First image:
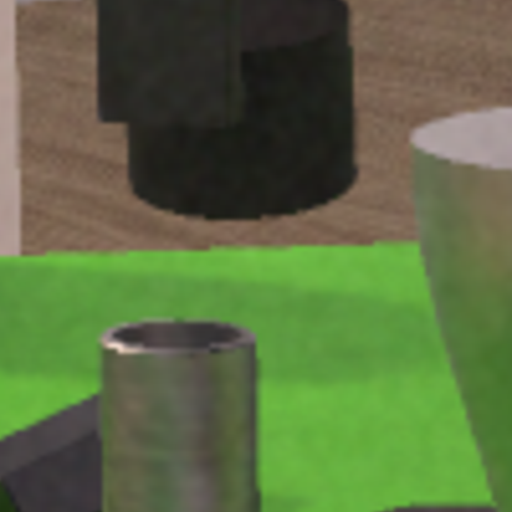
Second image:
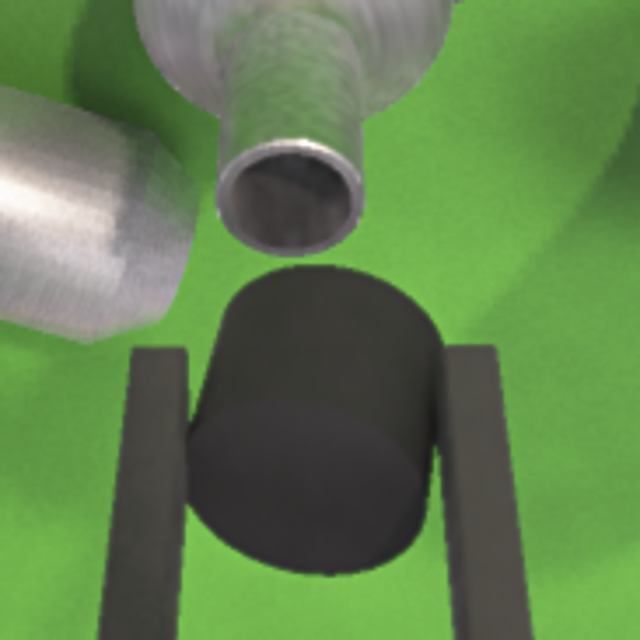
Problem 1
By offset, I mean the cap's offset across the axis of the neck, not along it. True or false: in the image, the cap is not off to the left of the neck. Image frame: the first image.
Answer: True
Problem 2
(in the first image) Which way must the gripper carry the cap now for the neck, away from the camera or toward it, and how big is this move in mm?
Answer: Toward the camera, 1.8 mm.
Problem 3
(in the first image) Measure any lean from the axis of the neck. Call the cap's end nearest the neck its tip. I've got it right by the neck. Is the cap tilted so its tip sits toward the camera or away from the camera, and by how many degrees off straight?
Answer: Tip away from the camera, 9.6°
